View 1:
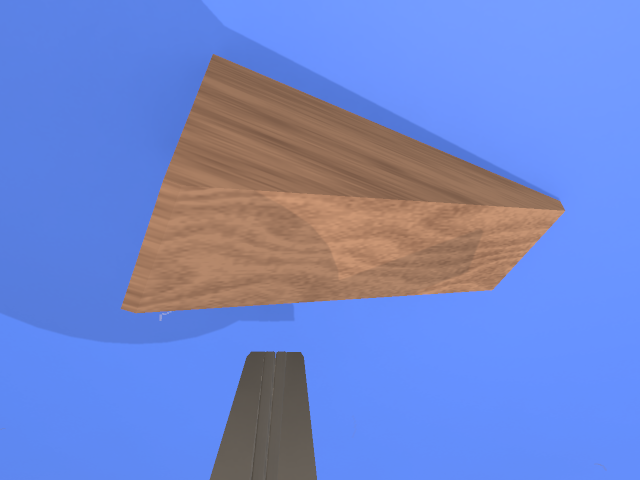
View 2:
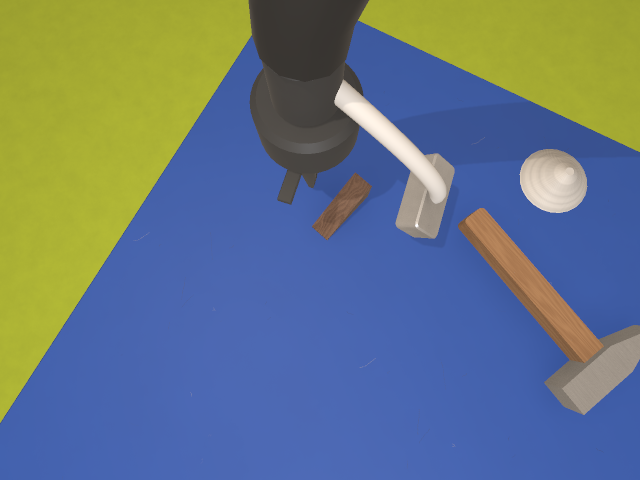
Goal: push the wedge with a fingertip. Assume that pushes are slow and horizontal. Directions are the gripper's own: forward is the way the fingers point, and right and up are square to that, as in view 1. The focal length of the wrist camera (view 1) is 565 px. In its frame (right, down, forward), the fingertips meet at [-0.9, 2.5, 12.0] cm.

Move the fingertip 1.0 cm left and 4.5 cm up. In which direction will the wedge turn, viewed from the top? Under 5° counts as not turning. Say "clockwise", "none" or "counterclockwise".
clockwise

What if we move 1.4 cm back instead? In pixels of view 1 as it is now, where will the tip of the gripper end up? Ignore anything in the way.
[271, 416]

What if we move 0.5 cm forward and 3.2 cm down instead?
[284, 419]
